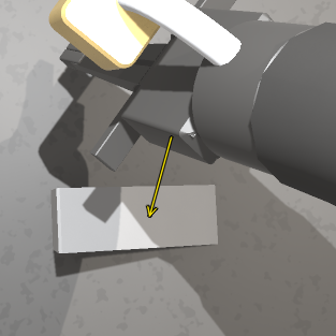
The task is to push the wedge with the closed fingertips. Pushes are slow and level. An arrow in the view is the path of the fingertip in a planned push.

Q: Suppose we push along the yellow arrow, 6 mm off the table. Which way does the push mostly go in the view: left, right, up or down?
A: down

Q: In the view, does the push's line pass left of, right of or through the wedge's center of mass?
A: Right of it

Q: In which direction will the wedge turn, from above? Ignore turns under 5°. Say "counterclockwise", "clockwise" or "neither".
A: clockwise
